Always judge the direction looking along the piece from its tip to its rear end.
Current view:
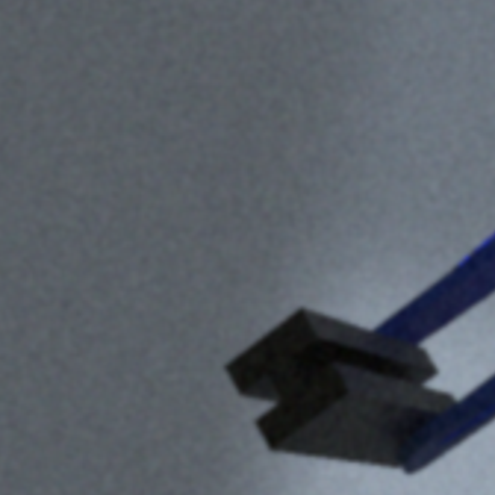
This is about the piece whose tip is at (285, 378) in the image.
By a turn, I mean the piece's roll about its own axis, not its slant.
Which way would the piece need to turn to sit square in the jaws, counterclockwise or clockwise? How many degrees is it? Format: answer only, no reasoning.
counterclockwise, 8°
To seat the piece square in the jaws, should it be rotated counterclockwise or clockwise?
counterclockwise
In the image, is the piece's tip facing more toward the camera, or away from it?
toward
